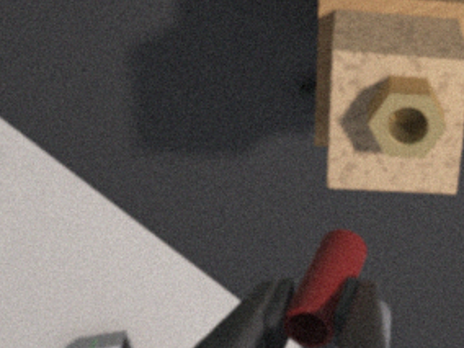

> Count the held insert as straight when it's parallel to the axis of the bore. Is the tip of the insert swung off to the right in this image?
Yes.
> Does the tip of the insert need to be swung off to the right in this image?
No.
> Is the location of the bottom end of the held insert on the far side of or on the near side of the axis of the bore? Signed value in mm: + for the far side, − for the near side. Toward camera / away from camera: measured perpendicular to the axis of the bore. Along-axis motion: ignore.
-11.9
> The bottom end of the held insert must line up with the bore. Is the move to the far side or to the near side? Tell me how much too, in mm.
far side, 11.9 mm
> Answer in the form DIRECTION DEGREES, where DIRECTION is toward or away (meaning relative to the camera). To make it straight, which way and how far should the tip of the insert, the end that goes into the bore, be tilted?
away 5
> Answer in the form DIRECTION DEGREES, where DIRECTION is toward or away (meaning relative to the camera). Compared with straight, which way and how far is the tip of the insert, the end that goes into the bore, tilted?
toward 5
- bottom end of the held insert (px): [343, 248]
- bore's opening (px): [407, 126]
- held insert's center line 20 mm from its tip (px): [312, 318]
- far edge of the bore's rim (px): [408, 144]
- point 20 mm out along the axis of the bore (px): [411, 158]
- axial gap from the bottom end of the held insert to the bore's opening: 81.3 mm
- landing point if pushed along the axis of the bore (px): [349, 87]
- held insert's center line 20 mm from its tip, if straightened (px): [341, 311]
